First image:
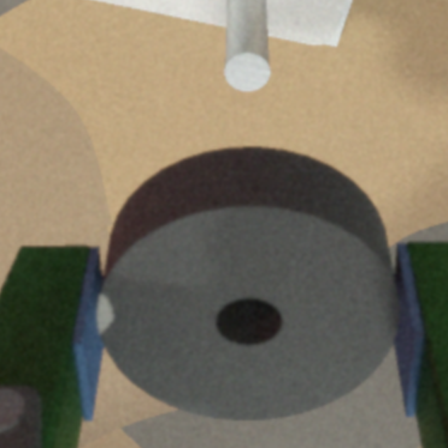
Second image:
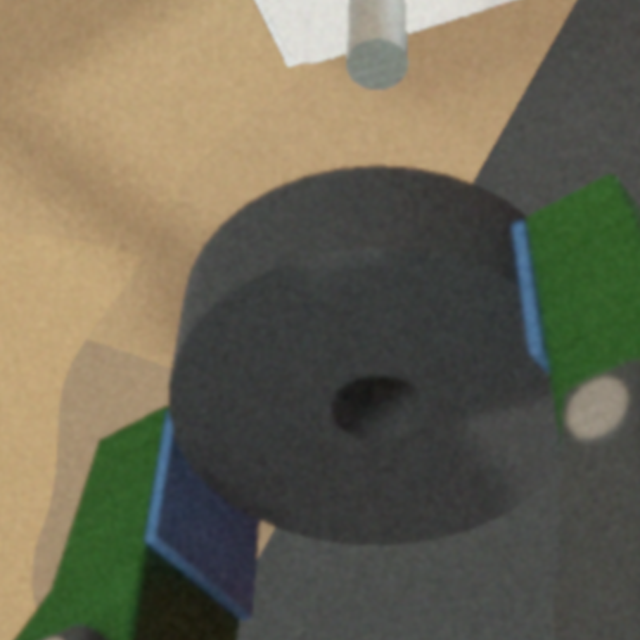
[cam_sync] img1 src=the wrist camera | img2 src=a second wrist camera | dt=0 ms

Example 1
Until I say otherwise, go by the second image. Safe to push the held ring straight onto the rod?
Yes. It's lined up and straight, so guide it straight on.
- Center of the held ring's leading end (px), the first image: [248, 255]
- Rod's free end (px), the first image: [247, 72]
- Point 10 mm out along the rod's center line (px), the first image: [247, 107]
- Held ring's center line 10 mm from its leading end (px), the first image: [249, 315]
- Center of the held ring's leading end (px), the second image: [378, 317]
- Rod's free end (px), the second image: [377, 64]
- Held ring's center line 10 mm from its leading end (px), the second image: [378, 399]
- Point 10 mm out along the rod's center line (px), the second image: [377, 112]
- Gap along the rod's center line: 43 mm
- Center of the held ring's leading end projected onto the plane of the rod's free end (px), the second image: [377, 64]
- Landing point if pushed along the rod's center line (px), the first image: [247, 72]
